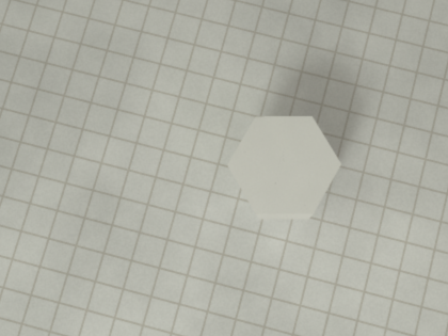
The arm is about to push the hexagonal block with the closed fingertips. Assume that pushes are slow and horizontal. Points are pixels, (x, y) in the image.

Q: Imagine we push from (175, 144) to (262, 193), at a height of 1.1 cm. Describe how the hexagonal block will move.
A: It slides, and turns counterclockwise by about 30° (seen from above).
